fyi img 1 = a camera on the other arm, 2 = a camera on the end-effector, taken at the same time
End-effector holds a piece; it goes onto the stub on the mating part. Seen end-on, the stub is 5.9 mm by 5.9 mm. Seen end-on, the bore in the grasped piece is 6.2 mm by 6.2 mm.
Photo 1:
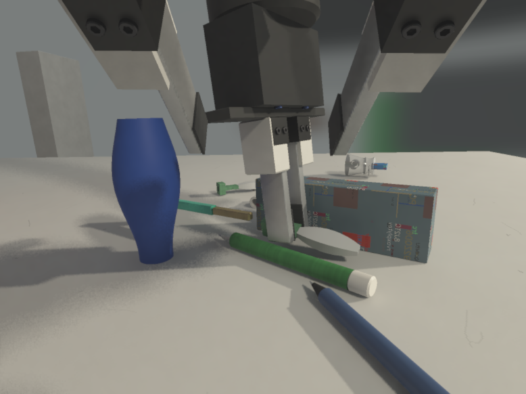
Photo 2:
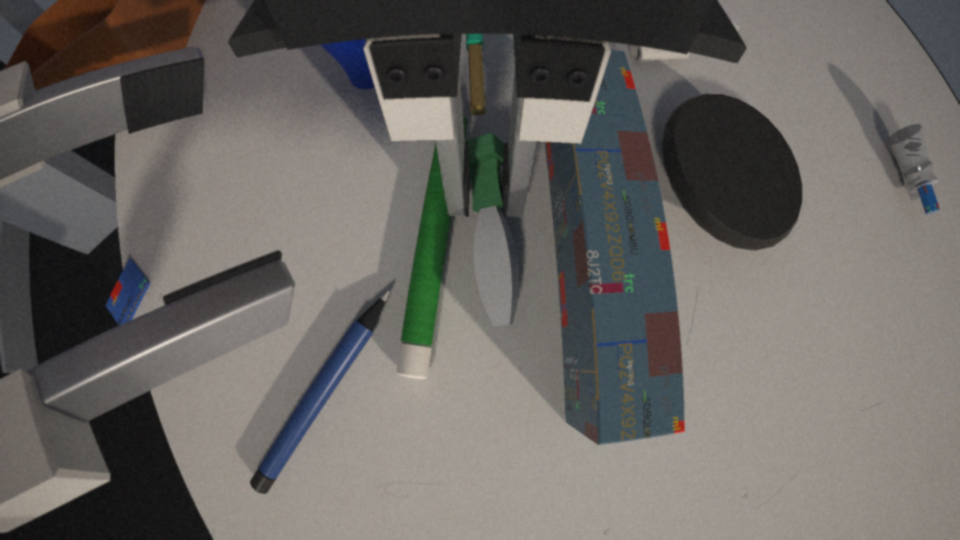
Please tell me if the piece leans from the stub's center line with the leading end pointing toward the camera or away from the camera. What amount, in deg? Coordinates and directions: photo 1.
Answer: toward, 7°
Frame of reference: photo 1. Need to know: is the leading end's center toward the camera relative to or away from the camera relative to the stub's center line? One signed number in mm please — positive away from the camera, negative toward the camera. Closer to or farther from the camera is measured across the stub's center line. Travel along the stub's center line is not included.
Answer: 1.8
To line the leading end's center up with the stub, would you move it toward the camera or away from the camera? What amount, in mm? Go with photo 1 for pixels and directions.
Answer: toward, 1.8 mm
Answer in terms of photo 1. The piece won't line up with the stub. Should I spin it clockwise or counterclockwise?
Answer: Spin it 25° clockwise.
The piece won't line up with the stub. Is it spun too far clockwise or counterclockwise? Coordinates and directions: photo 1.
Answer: It's spun 25° too far counterclockwise.
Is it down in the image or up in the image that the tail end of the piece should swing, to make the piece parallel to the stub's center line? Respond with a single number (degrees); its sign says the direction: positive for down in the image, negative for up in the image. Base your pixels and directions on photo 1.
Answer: -6
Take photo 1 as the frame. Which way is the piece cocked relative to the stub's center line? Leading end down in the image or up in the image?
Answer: up
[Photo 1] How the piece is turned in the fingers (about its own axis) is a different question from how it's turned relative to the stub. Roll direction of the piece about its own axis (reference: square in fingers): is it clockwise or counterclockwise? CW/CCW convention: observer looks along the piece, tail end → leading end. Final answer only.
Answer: counterclockwise
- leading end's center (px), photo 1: (266, 222)
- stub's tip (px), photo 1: (251, 216)
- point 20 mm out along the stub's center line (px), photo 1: (274, 220)
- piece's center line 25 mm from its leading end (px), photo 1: (297, 231)
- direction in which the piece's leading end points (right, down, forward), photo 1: [-0.87, -0.24, 0.43]
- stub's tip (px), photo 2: (478, 113)
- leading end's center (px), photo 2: (481, 143)
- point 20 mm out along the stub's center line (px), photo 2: (480, 156)
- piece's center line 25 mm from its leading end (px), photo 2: (489, 206)
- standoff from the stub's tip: 12.6 mm
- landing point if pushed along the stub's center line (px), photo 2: (480, 117)
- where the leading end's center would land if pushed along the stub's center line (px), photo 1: (252, 219)
